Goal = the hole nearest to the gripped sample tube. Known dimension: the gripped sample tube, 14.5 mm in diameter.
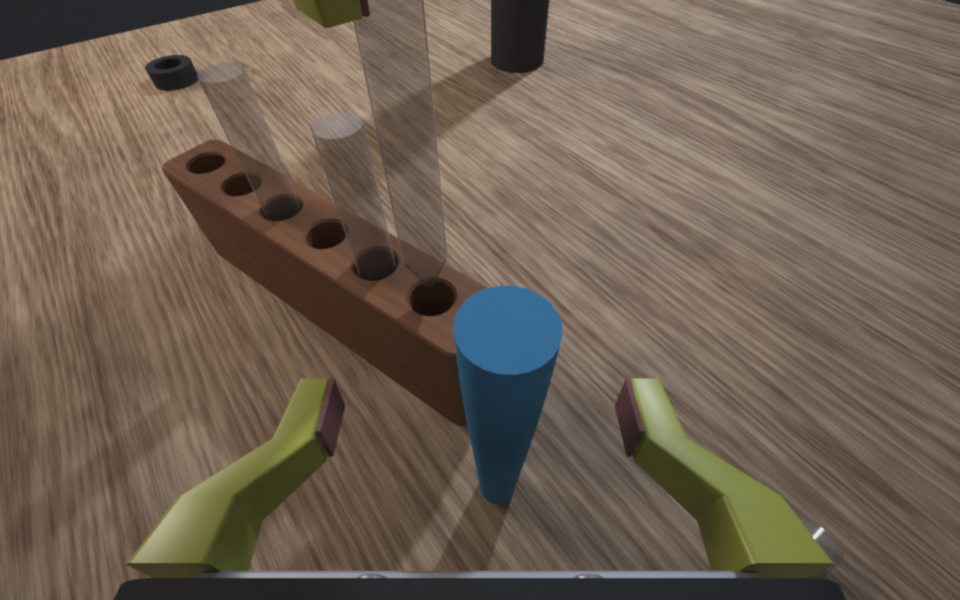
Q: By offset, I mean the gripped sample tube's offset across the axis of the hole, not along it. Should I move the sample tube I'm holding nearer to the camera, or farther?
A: I should move it nearer.

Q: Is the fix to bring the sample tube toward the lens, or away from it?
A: Toward the lens, 0.8 mm.
